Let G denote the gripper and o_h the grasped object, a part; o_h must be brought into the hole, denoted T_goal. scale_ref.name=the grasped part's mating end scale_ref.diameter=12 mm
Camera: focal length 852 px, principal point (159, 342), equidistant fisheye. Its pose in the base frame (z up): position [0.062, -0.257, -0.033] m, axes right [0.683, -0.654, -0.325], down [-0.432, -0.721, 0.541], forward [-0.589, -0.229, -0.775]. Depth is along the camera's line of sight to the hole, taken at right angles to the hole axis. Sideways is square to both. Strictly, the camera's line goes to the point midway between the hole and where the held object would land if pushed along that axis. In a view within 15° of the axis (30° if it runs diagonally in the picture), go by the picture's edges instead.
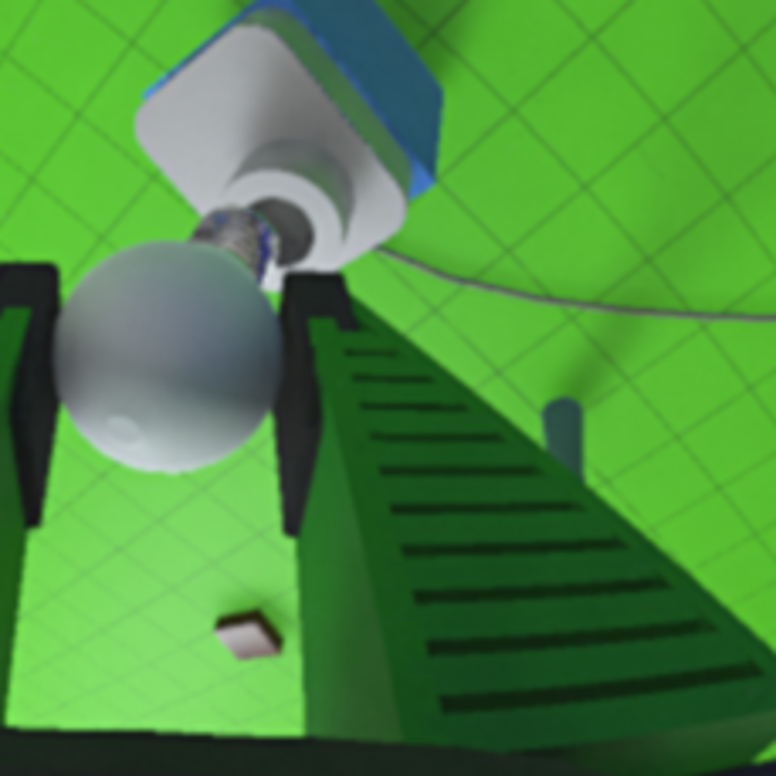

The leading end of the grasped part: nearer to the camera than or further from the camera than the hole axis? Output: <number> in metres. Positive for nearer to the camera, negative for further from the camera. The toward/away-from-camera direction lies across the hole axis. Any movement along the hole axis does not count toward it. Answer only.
+0.0077
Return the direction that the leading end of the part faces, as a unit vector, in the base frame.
[0.06, 0.01, -1.00]
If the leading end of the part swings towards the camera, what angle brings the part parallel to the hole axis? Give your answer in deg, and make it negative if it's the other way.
-3
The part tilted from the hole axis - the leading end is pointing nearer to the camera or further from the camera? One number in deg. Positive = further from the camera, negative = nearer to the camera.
-3
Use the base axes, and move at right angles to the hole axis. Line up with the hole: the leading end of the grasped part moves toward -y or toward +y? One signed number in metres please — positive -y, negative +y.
+0.0074
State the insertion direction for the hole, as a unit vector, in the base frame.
[0.00, 0.00, -1.00]
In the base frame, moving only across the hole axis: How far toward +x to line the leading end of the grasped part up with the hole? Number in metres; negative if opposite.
-0.0050
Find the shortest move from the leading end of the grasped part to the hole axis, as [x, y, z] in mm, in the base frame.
[-5.0, -7.4, 0.0]
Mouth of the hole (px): (276, 233)
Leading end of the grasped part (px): (237, 241)
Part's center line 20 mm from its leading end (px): (190, 320)
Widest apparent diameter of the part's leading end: 83 px
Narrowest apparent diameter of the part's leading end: 68 px
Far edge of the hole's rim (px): (260, 263)
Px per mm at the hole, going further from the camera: 5.3
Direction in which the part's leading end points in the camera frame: [0.36, -0.57, 0.74]
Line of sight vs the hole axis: 29°
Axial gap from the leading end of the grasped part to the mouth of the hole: 0.0210 m
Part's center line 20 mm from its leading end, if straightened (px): (196, 315)
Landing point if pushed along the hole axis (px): (270, 183)
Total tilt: 3°
